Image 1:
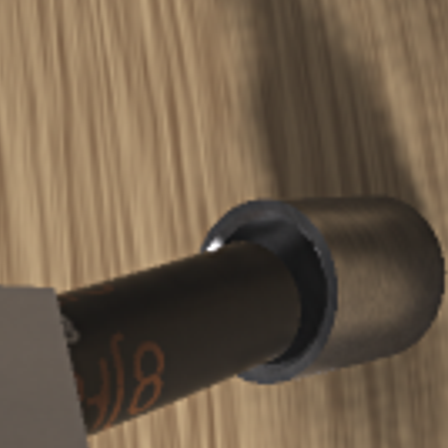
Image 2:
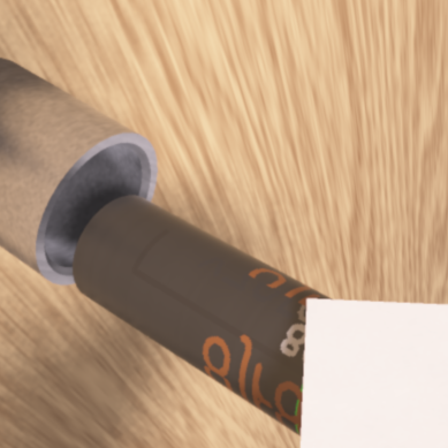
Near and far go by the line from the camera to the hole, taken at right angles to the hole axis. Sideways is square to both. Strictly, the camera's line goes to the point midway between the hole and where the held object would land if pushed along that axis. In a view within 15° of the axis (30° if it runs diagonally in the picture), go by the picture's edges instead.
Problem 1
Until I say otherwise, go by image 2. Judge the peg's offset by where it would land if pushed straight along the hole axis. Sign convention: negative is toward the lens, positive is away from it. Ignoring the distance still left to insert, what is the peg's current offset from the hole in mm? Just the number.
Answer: -2.6
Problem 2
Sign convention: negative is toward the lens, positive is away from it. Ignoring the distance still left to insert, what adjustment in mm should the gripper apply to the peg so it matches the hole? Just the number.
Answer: 2.6
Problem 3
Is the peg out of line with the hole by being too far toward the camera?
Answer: Yes
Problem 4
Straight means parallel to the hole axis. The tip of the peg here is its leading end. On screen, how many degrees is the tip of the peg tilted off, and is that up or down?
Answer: 2.2°, down
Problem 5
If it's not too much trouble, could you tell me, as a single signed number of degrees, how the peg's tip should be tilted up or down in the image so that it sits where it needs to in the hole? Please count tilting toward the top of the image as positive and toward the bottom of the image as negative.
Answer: +2.2°
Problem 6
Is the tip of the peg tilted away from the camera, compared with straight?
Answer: Yes
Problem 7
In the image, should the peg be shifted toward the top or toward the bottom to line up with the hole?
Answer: Toward the top
